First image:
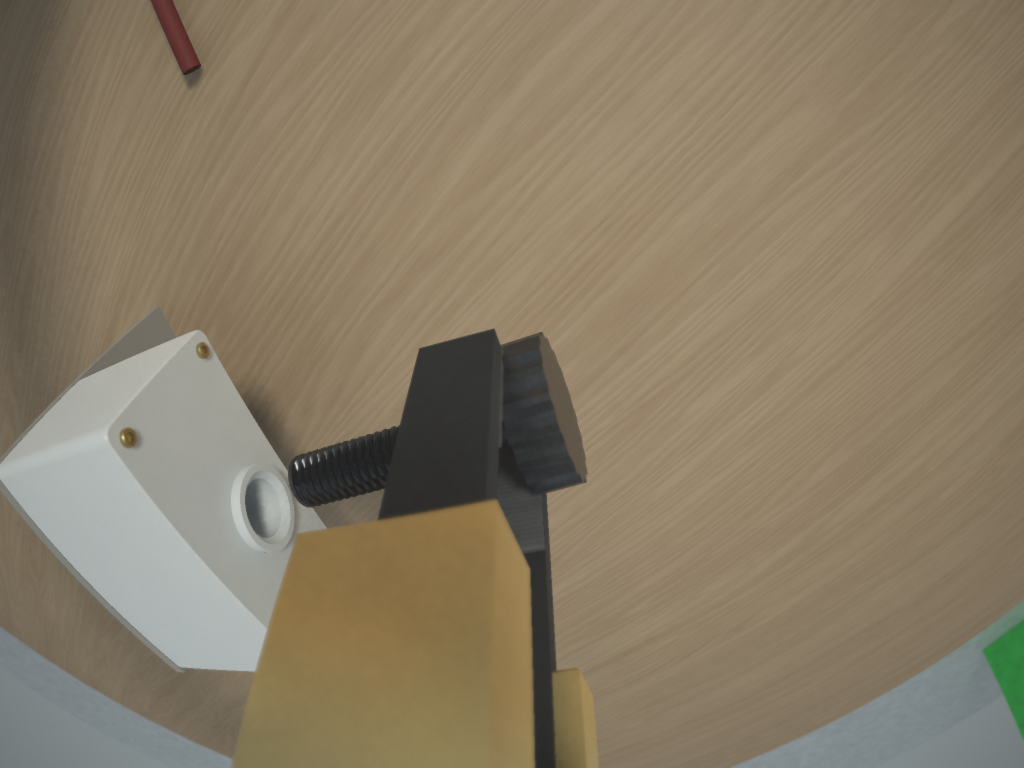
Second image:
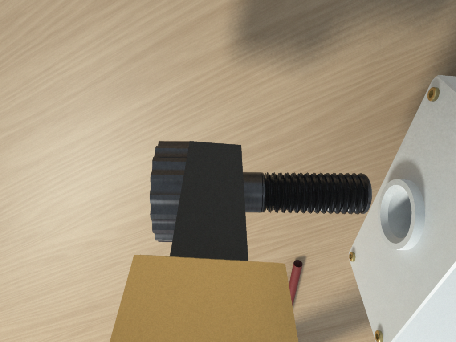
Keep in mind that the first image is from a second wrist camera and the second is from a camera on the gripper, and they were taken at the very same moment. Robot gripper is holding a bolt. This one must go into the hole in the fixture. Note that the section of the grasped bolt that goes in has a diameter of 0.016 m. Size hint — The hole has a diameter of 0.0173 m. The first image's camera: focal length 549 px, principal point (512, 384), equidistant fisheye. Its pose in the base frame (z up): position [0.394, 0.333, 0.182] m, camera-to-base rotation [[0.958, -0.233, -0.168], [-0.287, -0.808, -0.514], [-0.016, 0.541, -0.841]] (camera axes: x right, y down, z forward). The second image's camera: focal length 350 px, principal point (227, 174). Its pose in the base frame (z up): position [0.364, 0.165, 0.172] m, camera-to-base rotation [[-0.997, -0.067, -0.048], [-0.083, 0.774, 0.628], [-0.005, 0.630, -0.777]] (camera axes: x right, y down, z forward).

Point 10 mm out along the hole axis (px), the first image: (296, 502)
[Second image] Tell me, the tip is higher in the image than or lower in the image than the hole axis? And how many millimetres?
Higher, 6.7 mm
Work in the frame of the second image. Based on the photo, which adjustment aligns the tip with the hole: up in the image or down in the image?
Down
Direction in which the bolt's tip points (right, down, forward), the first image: [-0.94, 0.29, 0.20]
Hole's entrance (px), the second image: (394, 213)
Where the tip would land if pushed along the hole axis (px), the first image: (280, 486)
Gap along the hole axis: 8.7 mm
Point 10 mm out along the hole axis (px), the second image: (367, 212)
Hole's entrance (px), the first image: (268, 507)
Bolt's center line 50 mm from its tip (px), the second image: (233, 192)
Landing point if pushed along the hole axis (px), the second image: (386, 195)
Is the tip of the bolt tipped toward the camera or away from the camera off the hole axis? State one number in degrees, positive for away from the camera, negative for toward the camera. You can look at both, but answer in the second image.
-3
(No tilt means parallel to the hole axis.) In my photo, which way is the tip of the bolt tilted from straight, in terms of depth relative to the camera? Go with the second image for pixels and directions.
Toward the camera
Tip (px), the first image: (303, 481)
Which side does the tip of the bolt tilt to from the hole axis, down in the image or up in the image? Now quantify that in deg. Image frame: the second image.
Up, 3 degrees
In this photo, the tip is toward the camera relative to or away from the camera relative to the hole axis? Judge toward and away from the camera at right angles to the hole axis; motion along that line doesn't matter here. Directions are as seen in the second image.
Away
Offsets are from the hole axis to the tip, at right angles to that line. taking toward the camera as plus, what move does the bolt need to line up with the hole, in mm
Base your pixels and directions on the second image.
+6.6 mm
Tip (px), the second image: (364, 193)
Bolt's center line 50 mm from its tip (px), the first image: (459, 437)
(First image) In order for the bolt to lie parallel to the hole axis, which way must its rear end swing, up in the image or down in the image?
Down
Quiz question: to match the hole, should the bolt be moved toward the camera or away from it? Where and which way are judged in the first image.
Toward it
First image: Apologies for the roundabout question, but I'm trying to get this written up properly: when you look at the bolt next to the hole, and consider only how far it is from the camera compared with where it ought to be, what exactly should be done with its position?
Move it closer to the camera
